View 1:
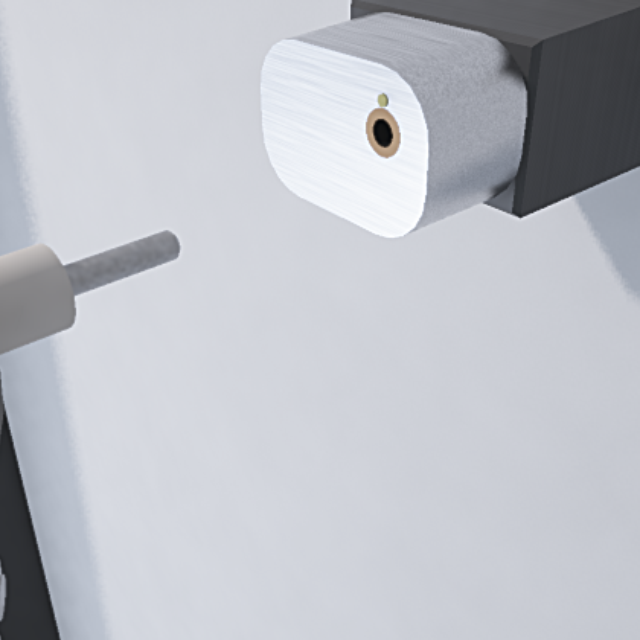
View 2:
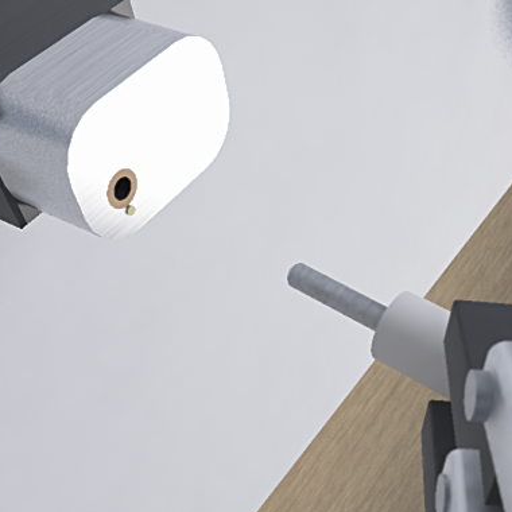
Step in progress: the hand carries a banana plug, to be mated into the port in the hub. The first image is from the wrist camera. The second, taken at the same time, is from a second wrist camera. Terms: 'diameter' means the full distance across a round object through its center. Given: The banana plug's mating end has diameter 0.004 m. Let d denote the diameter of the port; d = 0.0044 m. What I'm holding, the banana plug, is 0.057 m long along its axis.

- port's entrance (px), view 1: (382, 133)
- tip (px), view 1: (174, 243)
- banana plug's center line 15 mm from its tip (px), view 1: (74, 278)
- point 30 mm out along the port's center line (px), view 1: (215, 193)
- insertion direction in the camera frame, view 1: [0.86, -0.37, 0.36]
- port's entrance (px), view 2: (122, 188)
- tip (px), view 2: (292, 272)
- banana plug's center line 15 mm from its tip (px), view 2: (374, 315)
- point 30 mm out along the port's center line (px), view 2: (260, 243)
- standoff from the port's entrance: 39.9 mm
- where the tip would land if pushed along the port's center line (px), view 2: (99, 194)
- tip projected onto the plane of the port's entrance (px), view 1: (405, 156)
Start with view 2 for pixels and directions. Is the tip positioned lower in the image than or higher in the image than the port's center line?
lower
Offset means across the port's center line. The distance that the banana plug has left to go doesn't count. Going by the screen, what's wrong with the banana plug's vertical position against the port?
It's low
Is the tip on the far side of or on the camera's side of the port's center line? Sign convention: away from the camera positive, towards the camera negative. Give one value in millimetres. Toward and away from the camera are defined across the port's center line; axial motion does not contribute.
-4.8
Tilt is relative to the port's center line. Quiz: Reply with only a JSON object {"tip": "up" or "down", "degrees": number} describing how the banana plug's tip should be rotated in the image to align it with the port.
{"tip": "down", "degrees": 5}
